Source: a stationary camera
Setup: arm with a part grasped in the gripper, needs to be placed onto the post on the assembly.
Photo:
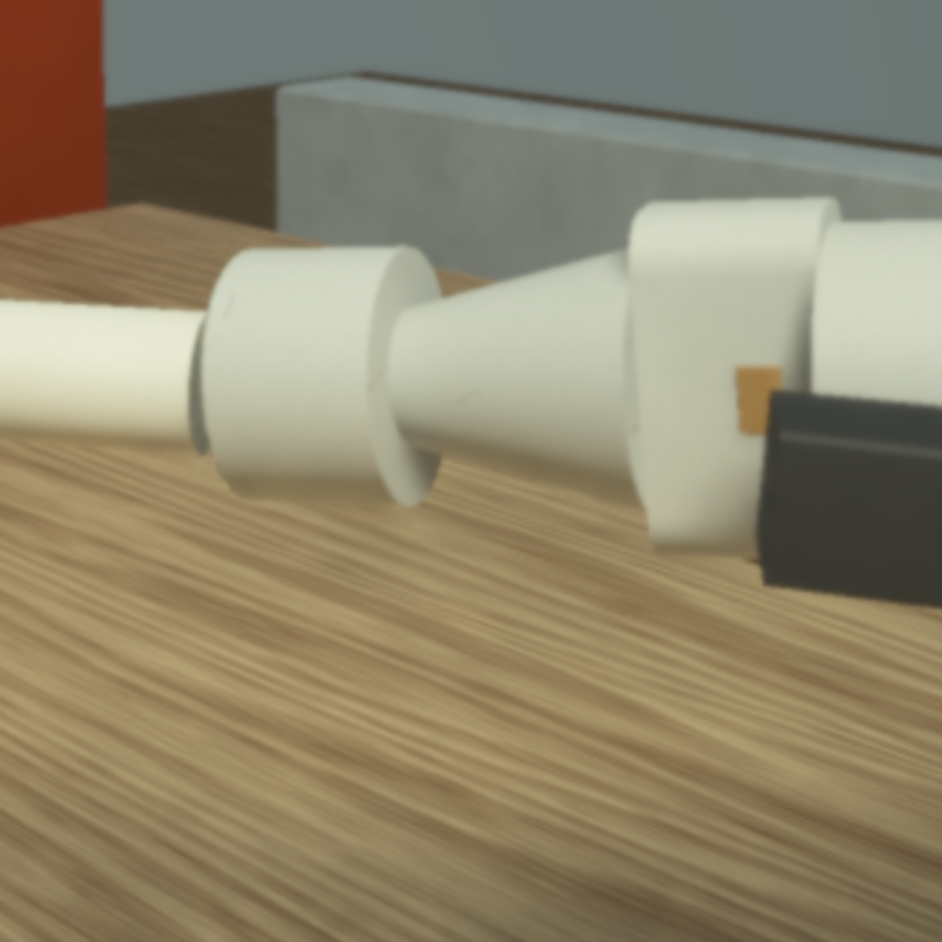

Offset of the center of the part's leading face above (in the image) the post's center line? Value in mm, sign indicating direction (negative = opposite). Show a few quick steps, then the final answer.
Leading end at [250, 374], post at [206, 384]
Gap along the axis ≈ 4.3 mm
Pushed straight on, it lands at [203, 371]
Its miss has a component of 12.2 px up in the image
Scale that way ≈ 11.18 px/mm
Offset = 12.2 / 11.18 = 1.1 mm
Answer: 1.1
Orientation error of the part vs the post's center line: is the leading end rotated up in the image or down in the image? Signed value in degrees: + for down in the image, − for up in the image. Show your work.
Leading end at [250, 374]
50 mm back along its center line: [837, 379]
If it were straight, that would be at [844, 414]
The difference has a component of 33.5 px up in the image
At about 12.49 px/mm, that's 33.5 / 12.49 = 2.7 mm
Its tail end leans asin(2.7 / 50) = 3° that way, so its leading end points down in the image
Answer: 3
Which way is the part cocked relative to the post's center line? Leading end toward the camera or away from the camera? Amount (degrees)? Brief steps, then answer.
If it were straight, the part would be seen about 76° from end-on
It's seen about 67° from end-on
Its tail end leans 76 - 67 = 9° toward the camera, so its leading end points away from the camera
Answer: Away, 9 deg
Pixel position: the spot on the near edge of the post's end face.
[188, 382]
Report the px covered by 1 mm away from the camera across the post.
2.8
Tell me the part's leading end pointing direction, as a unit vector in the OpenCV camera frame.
[-0.89, 0.03, 0.46]
